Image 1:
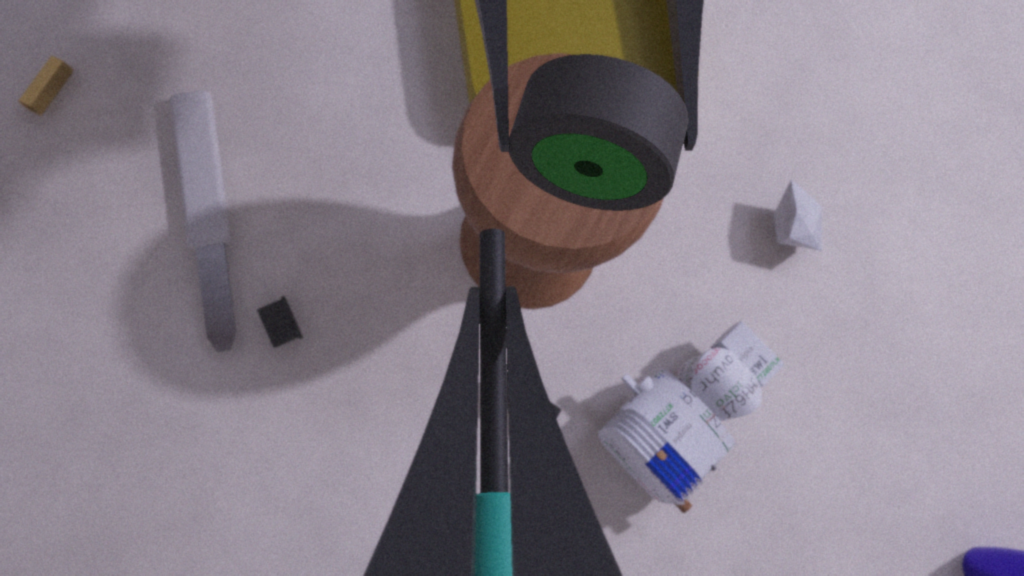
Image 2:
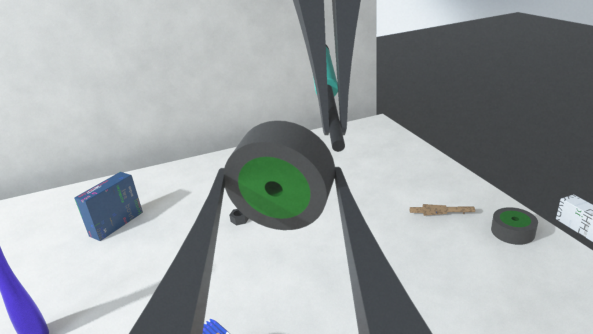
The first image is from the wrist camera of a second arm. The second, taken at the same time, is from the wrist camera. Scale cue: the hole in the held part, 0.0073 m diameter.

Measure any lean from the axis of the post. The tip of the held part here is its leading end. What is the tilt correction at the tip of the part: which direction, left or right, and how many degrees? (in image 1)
Right, 17°

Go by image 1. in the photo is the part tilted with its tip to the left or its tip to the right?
left

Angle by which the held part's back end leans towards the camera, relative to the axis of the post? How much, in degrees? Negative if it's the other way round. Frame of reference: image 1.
-1

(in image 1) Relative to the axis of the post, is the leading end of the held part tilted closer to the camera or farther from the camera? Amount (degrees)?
Closer, 1°

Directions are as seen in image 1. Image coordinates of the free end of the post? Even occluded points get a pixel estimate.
(492, 233)

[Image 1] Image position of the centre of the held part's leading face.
(588, 168)

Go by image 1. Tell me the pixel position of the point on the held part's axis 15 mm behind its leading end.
(603, 117)

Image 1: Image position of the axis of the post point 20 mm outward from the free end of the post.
(491, 159)

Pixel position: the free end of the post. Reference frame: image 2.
(338, 146)

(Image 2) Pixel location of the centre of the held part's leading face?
(286, 164)

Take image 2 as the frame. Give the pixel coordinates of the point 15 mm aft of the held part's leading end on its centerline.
(275, 185)

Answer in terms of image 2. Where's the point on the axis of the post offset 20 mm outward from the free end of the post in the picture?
(343, 171)

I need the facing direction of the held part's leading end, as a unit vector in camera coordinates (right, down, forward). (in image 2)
[0.26, -0.55, 0.79]

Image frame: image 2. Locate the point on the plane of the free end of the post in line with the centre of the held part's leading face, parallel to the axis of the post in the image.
(285, 143)

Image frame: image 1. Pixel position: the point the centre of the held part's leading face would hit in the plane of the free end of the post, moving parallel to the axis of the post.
(591, 230)
